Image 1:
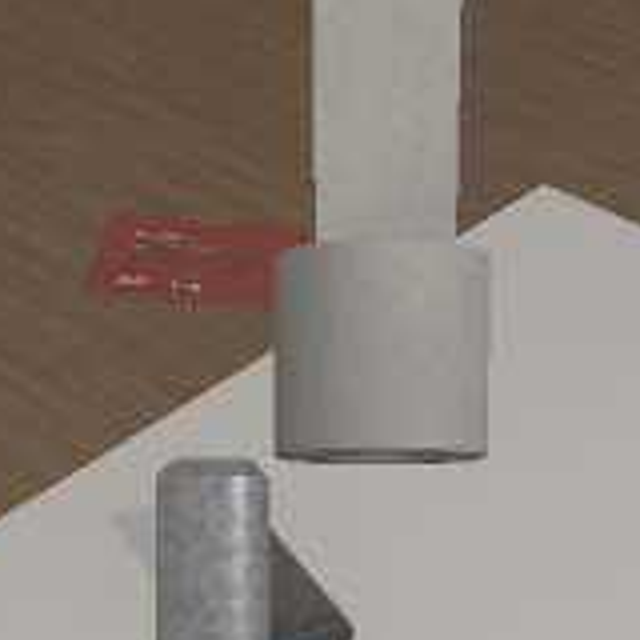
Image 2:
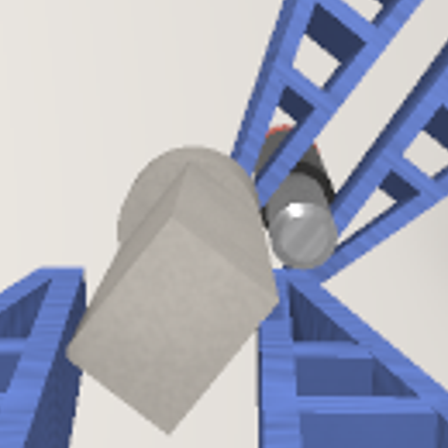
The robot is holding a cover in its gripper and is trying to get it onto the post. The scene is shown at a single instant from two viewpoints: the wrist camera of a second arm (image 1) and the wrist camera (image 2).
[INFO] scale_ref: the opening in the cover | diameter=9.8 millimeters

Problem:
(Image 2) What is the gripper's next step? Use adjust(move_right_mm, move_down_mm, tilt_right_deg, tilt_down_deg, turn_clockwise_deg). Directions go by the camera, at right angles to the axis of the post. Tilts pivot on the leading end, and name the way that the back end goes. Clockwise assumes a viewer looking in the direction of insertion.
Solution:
adjust(14.6, 3.5, 0, 0, 0)

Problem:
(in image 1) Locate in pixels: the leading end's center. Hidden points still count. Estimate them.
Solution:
(380, 458)

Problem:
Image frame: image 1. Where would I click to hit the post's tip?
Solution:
(212, 460)

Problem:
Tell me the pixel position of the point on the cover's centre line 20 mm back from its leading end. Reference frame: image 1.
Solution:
(381, 209)

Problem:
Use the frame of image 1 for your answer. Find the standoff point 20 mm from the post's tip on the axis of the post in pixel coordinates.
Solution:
(211, 200)

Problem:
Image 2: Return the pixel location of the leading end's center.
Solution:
(193, 212)

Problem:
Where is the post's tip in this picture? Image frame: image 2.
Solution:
(304, 238)

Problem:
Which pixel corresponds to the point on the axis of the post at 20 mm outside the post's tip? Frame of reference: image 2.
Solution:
(310, 265)

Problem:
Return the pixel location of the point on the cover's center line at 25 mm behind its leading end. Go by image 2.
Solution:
(187, 244)

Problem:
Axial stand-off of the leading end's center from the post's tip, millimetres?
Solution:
0.5 mm

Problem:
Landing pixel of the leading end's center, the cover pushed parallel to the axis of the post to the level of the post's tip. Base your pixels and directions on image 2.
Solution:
(193, 212)

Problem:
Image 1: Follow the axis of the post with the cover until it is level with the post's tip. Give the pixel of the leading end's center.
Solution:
(380, 464)

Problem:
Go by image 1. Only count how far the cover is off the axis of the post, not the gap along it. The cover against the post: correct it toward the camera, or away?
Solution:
toward the camera
